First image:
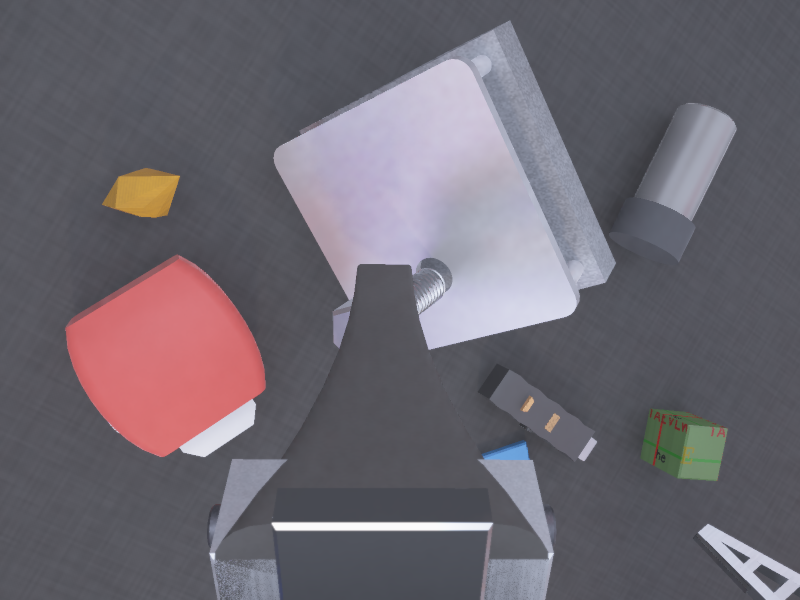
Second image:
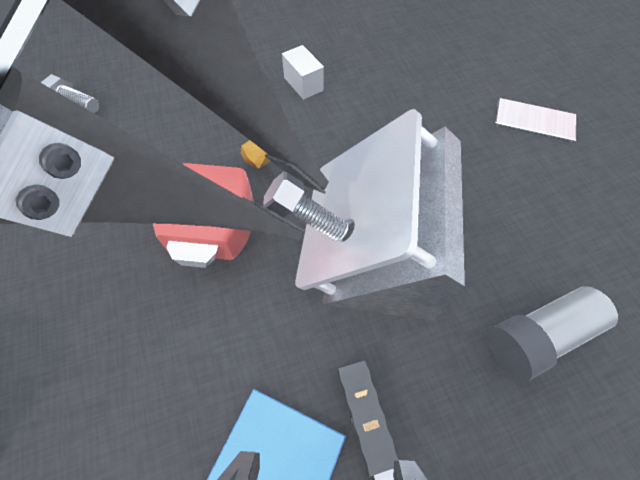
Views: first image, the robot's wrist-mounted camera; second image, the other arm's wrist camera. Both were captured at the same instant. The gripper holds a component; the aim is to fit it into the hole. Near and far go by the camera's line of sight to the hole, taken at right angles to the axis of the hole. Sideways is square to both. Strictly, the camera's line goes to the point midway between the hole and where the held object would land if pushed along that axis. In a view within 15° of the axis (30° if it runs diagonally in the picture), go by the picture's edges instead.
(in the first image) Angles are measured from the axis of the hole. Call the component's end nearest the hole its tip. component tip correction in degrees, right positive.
-7
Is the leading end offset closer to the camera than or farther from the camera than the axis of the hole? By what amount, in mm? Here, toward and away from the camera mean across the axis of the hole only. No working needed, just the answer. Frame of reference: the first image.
Farther, 1.5 mm
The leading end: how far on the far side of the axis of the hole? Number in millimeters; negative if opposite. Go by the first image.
1.5
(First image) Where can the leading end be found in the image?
(431, 283)
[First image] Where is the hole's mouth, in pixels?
(433, 275)
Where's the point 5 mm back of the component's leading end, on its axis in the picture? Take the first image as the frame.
(421, 290)
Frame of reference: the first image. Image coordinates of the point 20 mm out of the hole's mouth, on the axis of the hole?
(401, 310)
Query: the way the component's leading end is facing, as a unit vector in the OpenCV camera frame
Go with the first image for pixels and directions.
[0.54, -0.40, 0.74]
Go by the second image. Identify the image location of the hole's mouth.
(345, 230)
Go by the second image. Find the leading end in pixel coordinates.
(341, 232)
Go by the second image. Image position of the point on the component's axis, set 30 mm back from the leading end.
(284, 195)
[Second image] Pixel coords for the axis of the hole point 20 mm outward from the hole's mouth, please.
(310, 209)
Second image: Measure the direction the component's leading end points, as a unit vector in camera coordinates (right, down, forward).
[0.78, 0.48, 0.41]
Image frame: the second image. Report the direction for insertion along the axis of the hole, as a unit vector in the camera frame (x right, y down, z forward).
[0.76, 0.41, 0.51]
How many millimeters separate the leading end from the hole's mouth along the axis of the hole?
1.4 mm
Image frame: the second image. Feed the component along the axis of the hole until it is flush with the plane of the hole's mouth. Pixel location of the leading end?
(343, 233)
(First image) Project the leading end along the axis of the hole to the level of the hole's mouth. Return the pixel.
(433, 281)
